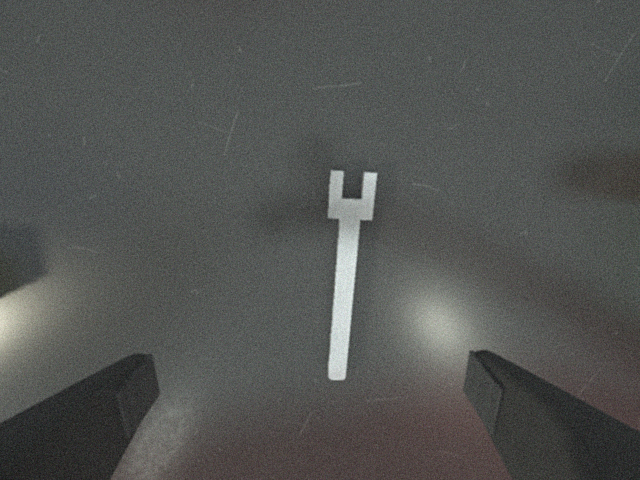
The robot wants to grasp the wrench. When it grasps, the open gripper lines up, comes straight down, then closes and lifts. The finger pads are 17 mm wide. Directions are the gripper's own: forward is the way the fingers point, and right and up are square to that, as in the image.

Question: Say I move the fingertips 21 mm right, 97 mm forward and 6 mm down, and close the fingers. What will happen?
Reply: The fingers miss it, and close on air.

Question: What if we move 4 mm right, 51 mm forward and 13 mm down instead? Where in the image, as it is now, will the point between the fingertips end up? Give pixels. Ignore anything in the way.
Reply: (320, 322)

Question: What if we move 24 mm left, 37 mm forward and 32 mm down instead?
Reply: (266, 372)

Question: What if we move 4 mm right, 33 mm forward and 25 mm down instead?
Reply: (322, 365)
